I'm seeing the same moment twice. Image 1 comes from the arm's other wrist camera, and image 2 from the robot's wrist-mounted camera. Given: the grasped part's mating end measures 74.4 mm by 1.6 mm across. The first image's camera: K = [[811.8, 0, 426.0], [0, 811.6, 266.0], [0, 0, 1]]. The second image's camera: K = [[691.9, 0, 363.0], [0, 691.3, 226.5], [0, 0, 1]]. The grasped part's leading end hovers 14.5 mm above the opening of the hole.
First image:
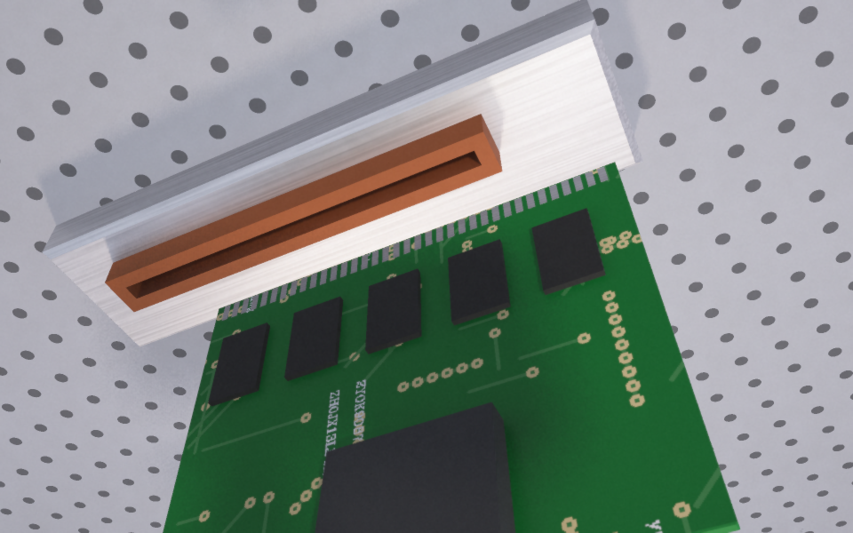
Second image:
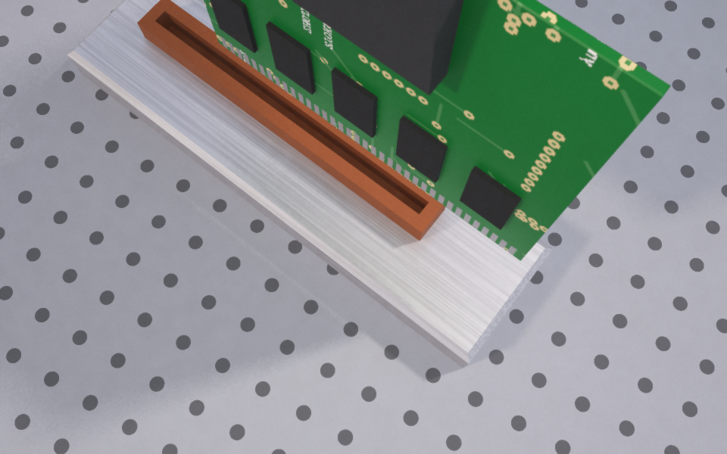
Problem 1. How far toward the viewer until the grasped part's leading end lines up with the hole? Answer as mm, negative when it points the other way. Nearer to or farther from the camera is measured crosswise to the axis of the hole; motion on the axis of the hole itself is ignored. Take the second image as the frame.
-17.4
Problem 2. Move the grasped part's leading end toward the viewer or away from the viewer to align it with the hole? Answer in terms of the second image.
Away
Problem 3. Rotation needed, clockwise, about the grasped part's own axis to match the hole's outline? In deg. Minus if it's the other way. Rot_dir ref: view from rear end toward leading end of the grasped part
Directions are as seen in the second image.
0
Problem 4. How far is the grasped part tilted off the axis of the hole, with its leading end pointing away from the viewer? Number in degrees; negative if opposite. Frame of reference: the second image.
0
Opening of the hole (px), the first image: (293,230)
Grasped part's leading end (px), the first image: (404,242)
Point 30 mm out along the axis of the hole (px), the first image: (273,345)
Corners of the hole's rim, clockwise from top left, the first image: (125,287), (474,150), (481,165), (136,298)
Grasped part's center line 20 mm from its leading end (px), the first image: (404,326)
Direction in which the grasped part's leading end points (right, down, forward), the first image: [-0.02, -0.66, 0.75]
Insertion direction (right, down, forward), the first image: [-0.02, -0.66, 0.75]
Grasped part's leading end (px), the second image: (364,143)
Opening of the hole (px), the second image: (285,107)
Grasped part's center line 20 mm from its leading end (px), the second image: (364,94)
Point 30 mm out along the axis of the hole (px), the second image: (268,30)
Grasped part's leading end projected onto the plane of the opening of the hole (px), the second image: (364,171)
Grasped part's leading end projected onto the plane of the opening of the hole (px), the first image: (405,192)
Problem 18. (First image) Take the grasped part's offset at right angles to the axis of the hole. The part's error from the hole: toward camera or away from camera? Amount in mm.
Toward camera, 11.4 mm.
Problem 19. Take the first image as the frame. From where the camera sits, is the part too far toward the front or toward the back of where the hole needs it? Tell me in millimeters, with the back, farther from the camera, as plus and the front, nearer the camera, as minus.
-11.4 mm
